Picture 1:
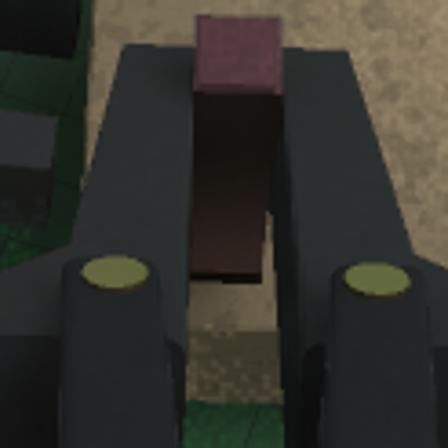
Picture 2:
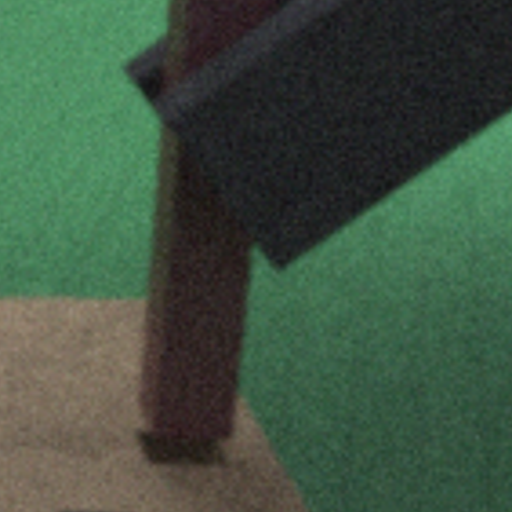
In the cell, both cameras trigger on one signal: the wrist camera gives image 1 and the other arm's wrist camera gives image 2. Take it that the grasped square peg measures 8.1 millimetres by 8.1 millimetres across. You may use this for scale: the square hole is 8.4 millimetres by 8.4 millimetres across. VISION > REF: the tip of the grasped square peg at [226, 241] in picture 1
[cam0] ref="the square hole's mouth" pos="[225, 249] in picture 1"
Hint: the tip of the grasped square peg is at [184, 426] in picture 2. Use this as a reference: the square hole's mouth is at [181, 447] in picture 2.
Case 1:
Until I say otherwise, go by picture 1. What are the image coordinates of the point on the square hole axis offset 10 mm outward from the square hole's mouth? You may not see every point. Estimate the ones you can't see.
[227, 214]
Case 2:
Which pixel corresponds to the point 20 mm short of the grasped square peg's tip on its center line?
[231, 167]
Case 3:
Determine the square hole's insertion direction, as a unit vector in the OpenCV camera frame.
[0.06, 0.37, 0.93]
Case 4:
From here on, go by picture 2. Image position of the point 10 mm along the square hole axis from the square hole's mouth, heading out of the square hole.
[191, 354]
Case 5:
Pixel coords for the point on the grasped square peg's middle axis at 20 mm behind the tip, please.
[202, 233]
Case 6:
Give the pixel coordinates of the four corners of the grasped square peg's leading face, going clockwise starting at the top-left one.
[143, 411], [210, 413], [225, 440], [156, 439]
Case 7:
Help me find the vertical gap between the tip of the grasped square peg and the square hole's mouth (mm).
2.3
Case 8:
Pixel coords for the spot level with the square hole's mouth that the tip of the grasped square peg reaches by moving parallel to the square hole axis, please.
[181, 447]
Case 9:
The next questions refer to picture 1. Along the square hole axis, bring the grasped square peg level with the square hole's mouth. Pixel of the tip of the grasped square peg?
[225, 249]
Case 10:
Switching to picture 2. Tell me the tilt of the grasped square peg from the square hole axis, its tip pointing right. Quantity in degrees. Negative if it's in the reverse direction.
0.1
